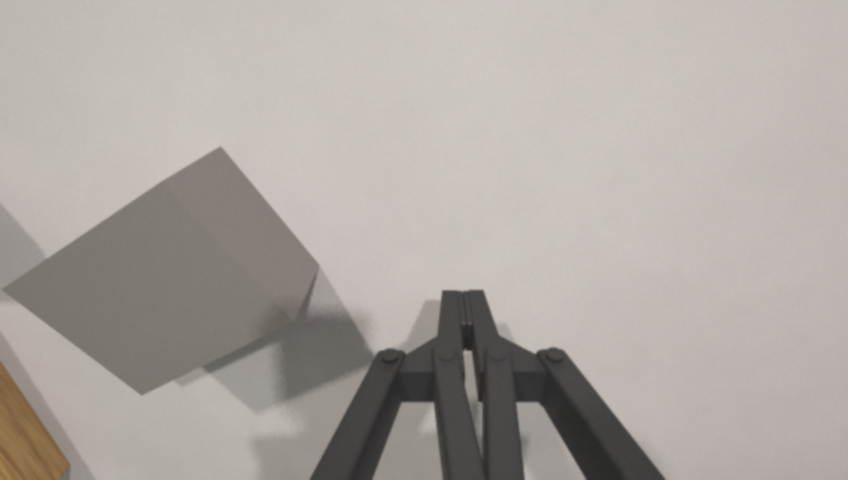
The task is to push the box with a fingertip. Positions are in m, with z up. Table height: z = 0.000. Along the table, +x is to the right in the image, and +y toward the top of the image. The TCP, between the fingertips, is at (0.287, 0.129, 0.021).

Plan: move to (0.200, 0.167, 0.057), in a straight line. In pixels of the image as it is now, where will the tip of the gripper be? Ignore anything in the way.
(96, 264)

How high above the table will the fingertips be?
0.057 m

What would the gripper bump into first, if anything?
Nothing
